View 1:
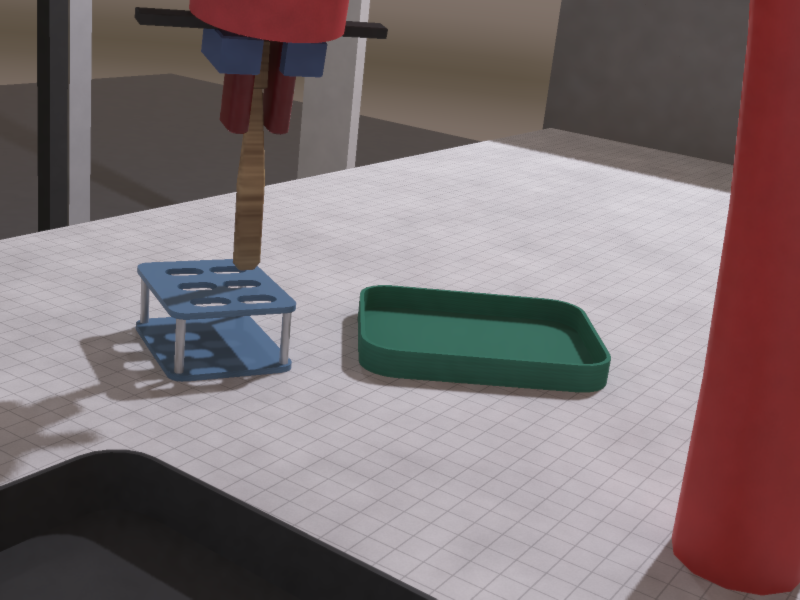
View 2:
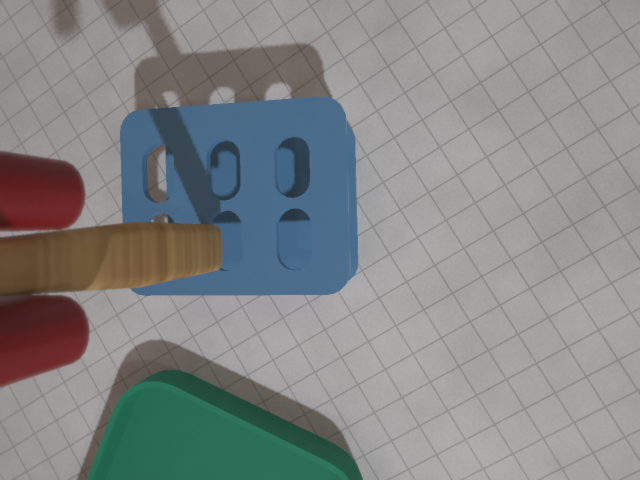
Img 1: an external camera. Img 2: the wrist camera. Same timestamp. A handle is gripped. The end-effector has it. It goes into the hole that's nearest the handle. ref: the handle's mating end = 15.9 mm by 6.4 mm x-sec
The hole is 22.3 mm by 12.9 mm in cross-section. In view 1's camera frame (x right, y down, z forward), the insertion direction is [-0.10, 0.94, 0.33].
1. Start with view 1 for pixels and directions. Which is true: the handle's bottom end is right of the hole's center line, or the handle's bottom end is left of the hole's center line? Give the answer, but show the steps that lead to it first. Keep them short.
Leading end at (246, 269), hole at (241, 283)
Gap along the axis ≈ 8.7 mm
Pushed straight in, it lands at (245, 283)
Its miss has a component of 3.5 px right
Scale that way ≈ 1.78 px/mm
Offset = 3.5 / 1.78 = 2.0 mm
Final answer: right

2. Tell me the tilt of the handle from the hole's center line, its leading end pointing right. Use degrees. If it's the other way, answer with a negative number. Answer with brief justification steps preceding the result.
Leading end at (246, 269)
50 mm back along its center line: (250, 182)
If it were straight, that would be at (251, 182)
The difference has a component of 0.4 px left
At about 1.84 px/mm, that's 0.4 / 1.84 = 0.2 mm
Its tail end leans asin(0.2 / 50) = 0° that way
Final answer: 0

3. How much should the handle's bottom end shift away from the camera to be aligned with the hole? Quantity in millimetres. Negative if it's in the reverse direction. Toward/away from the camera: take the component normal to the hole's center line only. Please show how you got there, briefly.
View 1: leading end at (246, 269), hole at (241, 283)
View 2: leading end at (217, 247), hole at (225, 240)
Let g be the gap along the axis, d the offset away from view 1's camera, and s the offset to the right in view 1
s ≈ 2.0 mm
In view 1 it looks 8.5 mm out along the axis: 0.95 g + 0.32 d = 8.5
In view 2 it looks 3.0 mm out along the axis: 0.36 g - 0.87 d + 0.35 s = 3.0
Solving: g = 8.6 mm, d = 0.9 mm
Final answer: -0.9
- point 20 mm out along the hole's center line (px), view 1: (243, 250)
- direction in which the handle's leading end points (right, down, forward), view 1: [-0.10, 0.94, 0.33]
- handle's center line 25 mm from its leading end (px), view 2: (184, 250)
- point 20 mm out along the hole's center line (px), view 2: (202, 242)
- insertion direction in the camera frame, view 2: [0.16, -0.01, 0.99]
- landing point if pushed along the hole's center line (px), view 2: (226, 246)
